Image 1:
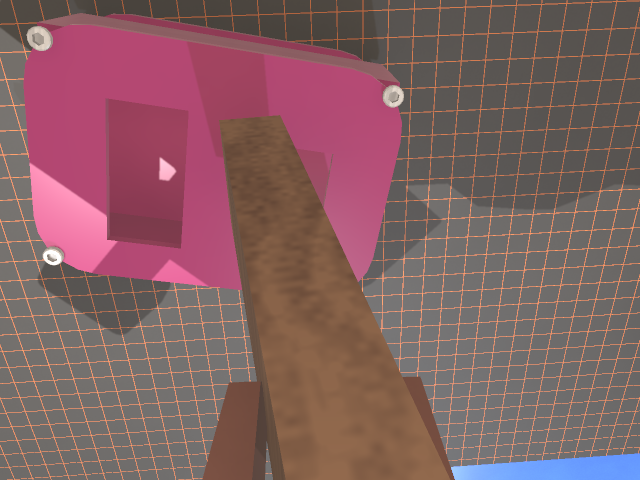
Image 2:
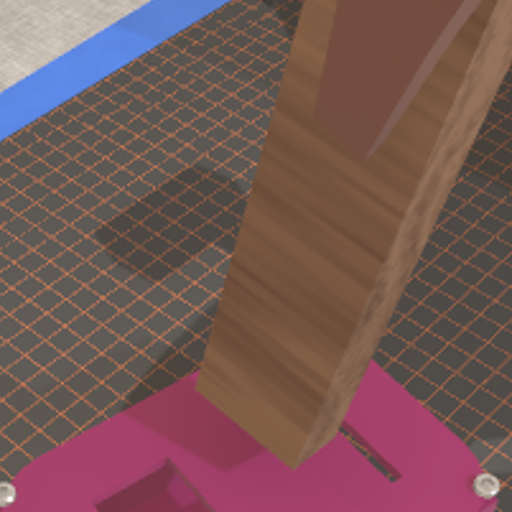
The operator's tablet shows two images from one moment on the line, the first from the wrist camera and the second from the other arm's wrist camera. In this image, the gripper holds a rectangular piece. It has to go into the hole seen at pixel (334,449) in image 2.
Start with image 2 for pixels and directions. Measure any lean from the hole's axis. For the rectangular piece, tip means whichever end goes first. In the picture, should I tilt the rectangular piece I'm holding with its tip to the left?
No
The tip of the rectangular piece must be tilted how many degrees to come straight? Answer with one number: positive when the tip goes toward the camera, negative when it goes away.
-5°
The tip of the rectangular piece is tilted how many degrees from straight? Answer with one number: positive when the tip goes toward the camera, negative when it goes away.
+5°
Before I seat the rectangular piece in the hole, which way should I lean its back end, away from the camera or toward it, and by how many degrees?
Toward the camera, by 5 degrees.
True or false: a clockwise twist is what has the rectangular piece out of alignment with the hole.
False
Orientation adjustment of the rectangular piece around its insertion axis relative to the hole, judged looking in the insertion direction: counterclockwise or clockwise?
clockwise
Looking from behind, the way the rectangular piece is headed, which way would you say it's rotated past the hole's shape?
Counterclockwise.
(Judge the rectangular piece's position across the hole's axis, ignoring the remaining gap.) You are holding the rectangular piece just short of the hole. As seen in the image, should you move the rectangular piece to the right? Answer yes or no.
Yes
